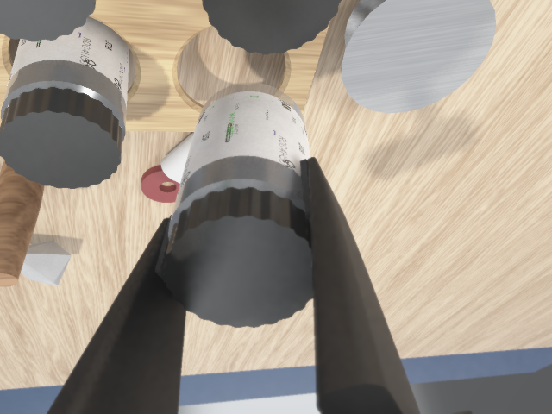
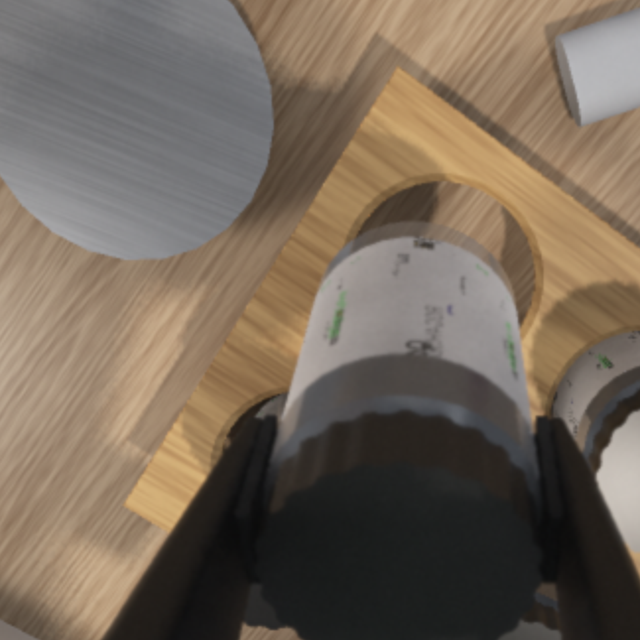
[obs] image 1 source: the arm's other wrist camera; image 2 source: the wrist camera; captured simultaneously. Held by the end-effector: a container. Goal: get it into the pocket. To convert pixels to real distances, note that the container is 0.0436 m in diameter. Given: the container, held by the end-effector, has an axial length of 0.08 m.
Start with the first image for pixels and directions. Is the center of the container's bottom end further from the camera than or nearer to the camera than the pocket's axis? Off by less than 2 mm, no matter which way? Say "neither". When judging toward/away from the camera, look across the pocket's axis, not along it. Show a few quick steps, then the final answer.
Leading end at x=251, y=132, pocket at x=232, y=75
Gap along the axis ≈ 41.6 mm
Pushed straight in, it lands at x=240, y=66
Its miss has a component of 7.5 px nearer to the camera
Scale that way ≈ 1.8 px/mm
Offset = 7.5 / 1.8 = 4.2 mm
Answer: nearer

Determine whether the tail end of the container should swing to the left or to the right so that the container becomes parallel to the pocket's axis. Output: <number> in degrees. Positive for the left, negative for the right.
-7

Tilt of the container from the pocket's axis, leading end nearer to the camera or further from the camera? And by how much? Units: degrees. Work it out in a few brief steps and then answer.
If it were straight, the container would be seen about 46° from end-on
It's seen about 28° from end-on
Its tail end leans 46 - 28 = 18° nearer to the camera, so its leading end points further from the camera
Answer: further, 18°

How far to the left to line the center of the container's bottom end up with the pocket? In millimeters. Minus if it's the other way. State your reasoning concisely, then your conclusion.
Leading end at x=251, y=132, pocket at x=232, y=75
Gap along the axis ≈ 41.6 mm
Pushed straight in, it lands at x=240, y=66
Its miss has a component of 9.0 px to the right
Scale that way ≈ 2.2 px/mm
Offset = 9.0 / 2.2 = 4.1 mm
Answer: +4.1

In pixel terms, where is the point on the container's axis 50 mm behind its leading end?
x=247, y=207

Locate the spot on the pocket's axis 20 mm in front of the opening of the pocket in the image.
x=237, y=105

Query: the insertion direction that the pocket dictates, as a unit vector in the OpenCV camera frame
[-0.15, -0.80, 0.57]

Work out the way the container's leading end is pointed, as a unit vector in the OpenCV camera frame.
[-0.01, -0.60, 0.80]

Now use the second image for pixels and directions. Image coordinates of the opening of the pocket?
x=441, y=280

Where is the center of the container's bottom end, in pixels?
x=416, y=313

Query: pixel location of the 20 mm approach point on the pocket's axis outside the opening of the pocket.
x=441, y=290

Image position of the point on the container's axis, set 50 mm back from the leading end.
x=407, y=449

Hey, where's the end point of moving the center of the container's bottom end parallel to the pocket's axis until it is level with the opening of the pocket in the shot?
x=421, y=290

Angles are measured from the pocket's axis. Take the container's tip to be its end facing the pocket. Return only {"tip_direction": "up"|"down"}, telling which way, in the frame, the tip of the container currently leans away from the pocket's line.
{"tip_direction": "up"}

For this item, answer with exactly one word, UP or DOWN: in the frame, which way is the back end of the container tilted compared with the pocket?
DOWN

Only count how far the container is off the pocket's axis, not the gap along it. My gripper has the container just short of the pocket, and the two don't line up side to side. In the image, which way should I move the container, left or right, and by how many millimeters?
Right, 5.3 mm

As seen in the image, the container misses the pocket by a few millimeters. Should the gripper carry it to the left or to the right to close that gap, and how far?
To the right, 5.3 mm
